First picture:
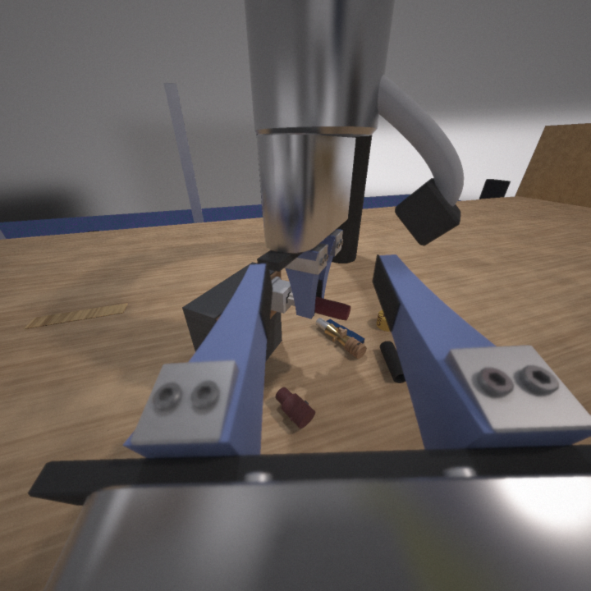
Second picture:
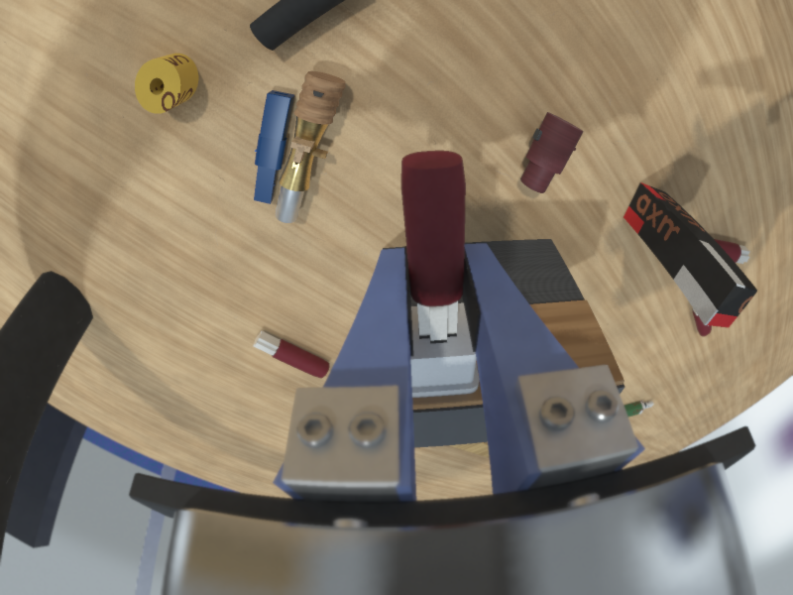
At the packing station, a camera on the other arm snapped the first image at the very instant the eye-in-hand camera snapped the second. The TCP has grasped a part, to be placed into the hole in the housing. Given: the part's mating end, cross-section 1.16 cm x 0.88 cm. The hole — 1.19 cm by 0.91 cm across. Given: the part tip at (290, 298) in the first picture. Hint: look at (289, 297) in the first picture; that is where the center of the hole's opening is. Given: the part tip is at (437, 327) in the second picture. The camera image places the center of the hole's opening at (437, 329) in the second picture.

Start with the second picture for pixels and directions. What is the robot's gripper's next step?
It's lined up and straight, so slide it straight in.

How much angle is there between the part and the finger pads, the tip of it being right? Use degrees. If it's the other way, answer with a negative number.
0

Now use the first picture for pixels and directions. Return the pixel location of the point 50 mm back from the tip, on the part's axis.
(342, 311)

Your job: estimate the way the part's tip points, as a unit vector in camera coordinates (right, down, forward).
[-0.90, -0.23, 0.37]

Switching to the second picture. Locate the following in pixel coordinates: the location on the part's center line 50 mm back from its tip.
(433, 179)

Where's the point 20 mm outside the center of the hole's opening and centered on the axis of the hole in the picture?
(436, 282)

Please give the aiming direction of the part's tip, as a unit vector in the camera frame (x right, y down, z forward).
[0.09, 0.73, 0.68]

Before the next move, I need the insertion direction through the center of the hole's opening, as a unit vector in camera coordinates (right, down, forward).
[0.09, 0.72, 0.68]

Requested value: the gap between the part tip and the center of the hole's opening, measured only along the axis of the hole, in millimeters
1 mm

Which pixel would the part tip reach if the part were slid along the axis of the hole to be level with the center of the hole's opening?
(437, 329)

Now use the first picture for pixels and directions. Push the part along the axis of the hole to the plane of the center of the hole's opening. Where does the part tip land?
(289, 297)
